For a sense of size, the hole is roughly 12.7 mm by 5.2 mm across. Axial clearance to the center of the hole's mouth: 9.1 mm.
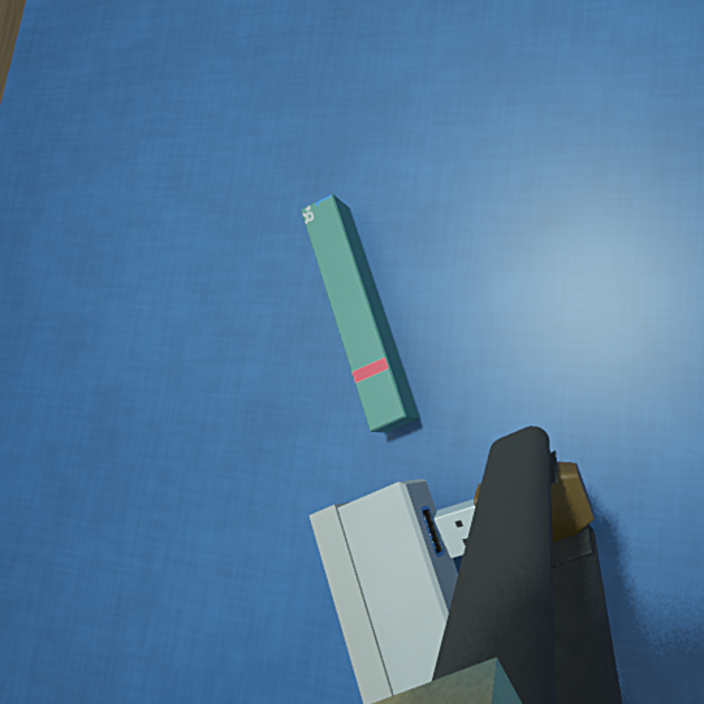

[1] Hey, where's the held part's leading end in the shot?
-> (443, 534)
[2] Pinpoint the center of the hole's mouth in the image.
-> (432, 530)
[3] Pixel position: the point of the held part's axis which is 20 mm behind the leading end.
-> (515, 512)
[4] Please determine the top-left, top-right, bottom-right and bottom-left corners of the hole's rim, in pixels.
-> (421, 510), (428, 508), (443, 550), (436, 553)
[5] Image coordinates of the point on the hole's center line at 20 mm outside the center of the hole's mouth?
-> (494, 505)
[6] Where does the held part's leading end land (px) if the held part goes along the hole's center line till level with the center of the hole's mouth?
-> (413, 546)
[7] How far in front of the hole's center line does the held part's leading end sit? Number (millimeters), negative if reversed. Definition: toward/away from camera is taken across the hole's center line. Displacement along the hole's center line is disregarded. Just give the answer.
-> 15.6
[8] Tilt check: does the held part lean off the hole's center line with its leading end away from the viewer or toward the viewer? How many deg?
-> 2° toward
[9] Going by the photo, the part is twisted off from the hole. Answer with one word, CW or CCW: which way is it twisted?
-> CCW
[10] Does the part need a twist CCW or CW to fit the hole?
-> It needs a 24° twist CW.
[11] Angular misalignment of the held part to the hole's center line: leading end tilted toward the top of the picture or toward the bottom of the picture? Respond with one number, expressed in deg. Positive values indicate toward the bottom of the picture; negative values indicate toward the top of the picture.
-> -5
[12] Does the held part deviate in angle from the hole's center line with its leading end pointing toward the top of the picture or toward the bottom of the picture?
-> up
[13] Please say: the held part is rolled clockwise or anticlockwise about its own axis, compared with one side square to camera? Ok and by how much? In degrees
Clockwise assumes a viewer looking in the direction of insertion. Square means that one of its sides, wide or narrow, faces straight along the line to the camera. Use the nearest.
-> 26° anticlockwise
